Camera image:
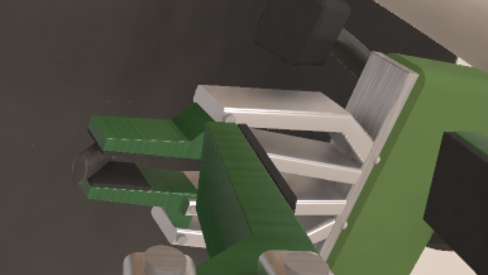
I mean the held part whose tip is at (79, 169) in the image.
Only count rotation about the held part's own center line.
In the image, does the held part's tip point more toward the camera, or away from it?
Toward
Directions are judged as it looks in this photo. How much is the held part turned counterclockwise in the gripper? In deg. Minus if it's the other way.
8
